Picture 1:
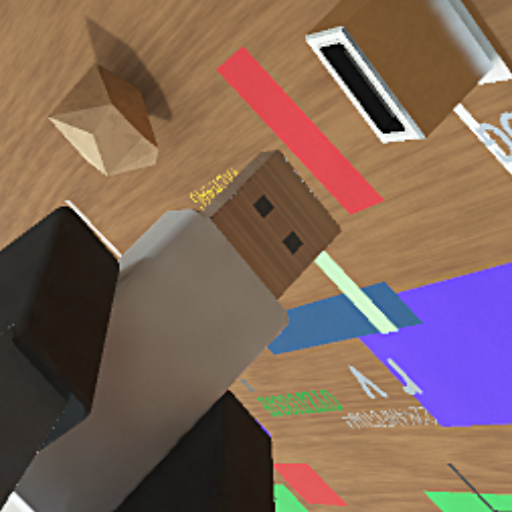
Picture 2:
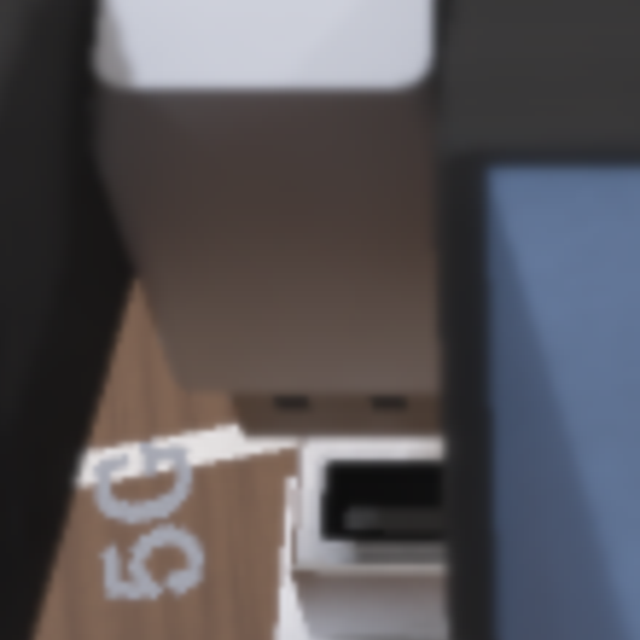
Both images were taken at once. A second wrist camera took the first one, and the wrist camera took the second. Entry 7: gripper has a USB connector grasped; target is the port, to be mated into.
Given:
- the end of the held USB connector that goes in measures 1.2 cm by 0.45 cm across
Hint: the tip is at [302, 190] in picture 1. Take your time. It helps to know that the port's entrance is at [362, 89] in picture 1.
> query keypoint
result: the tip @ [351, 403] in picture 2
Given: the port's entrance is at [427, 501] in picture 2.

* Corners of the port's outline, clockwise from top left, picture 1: [318, 47], [342, 41], [407, 130], [382, 133]
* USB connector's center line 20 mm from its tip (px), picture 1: [181, 315]
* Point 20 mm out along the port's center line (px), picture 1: [246, 208]
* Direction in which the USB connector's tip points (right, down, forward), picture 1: [0.66, -0.69, 0.31]
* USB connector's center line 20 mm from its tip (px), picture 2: [319, 255]
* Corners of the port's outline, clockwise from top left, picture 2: [323, 458], [534, 460], [532, 544], [318, 542]
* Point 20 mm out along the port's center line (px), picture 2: [405, 372]
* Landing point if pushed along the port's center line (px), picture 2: [368, 485]
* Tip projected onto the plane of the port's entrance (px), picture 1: [376, 114]
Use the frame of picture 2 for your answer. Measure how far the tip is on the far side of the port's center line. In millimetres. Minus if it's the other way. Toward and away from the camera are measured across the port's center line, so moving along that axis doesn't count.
1.7
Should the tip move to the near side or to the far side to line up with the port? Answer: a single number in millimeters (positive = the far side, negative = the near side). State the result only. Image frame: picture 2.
-1.7
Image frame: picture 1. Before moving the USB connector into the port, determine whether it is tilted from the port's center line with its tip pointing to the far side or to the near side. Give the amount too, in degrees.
0.0°
